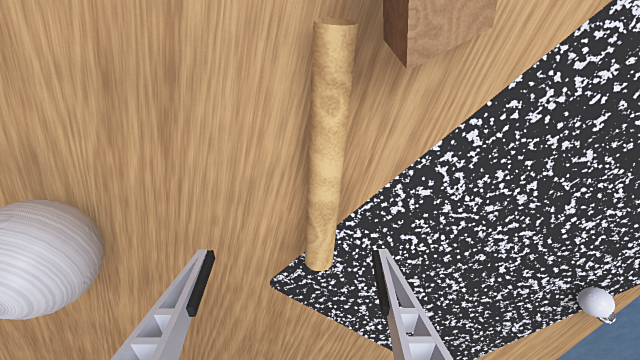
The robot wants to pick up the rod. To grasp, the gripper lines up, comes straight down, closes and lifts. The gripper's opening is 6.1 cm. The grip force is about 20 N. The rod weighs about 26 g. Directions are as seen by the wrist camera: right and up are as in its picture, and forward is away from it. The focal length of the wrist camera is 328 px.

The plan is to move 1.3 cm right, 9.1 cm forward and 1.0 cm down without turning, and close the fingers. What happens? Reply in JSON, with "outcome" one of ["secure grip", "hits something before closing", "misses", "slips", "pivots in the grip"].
{"outcome": "secure grip"}
